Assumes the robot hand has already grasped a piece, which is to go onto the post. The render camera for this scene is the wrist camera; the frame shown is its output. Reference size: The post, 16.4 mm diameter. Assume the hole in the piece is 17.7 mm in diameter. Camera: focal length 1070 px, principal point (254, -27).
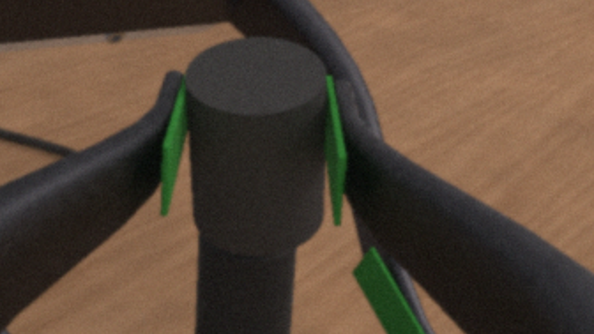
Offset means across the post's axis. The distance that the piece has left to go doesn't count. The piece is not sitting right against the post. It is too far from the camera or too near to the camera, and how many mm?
Too near to the camera, by 5.2 mm.
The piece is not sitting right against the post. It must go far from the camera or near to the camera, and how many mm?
Far from the camera, by 5.2 mm.
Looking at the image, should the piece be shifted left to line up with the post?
Yes
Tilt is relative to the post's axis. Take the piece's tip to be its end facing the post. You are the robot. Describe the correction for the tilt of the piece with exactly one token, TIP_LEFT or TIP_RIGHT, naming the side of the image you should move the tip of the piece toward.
TIP_LEFT
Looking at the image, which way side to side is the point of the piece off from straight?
Right
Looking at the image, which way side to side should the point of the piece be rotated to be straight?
Left
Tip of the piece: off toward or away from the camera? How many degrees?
Away, 9°
